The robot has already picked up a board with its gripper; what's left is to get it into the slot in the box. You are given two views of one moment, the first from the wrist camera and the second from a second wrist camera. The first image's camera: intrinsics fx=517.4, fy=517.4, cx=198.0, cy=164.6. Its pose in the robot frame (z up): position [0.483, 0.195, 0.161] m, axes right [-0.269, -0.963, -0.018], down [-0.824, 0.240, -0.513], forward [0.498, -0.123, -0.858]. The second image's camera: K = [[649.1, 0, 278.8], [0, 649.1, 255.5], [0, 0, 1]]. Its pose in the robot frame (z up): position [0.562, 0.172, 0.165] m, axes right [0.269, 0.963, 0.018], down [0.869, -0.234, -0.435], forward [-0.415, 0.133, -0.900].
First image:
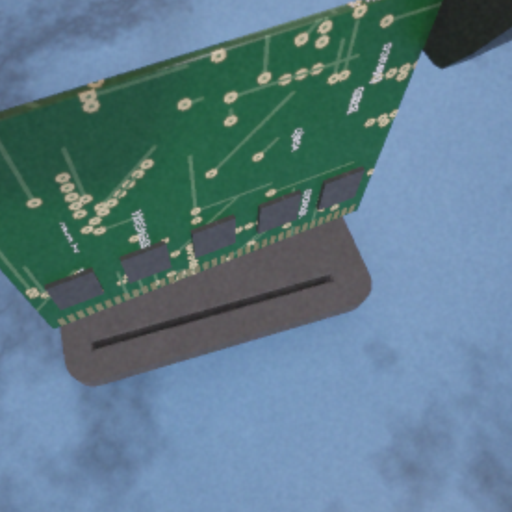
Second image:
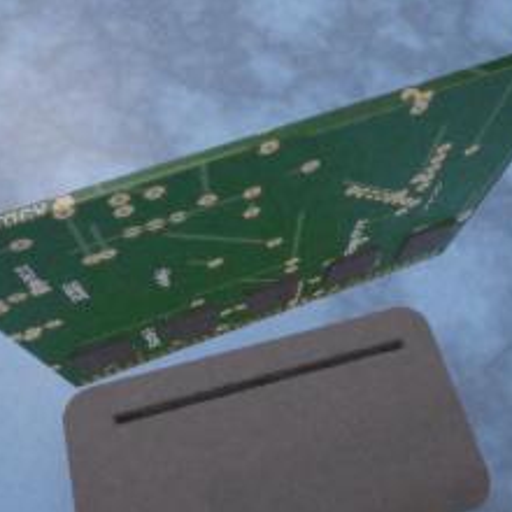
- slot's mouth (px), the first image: [215, 310]
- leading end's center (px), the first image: [212, 263]
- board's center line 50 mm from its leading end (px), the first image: [203, 118]
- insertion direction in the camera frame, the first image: [0.02, 0.51, 0.86]
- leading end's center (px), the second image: [267, 313]
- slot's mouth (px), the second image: [263, 380]
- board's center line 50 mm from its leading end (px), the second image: [281, 189]
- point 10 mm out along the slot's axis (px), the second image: [262, 369]
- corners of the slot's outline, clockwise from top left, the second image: [117, 415], [398, 339], [401, 347], [118, 423]
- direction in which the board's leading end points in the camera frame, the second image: [-0.05, 0.37, 0.93]
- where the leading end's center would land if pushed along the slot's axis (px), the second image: [267, 375]
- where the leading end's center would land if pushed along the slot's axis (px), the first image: [211, 314]

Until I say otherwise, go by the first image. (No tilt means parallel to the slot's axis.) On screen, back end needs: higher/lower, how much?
Lower, 4°

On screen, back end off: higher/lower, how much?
Higher, 4°

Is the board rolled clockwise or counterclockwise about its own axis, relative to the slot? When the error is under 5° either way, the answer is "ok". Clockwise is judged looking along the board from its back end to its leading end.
counterclockwise

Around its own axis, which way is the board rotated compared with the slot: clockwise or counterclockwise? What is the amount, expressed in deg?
counterclockwise, 6°

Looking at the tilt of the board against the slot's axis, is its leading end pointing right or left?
right

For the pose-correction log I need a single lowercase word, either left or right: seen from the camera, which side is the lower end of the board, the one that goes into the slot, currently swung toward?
right

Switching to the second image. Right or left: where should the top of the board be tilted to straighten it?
left

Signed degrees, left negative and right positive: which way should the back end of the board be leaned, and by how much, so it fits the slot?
-2°
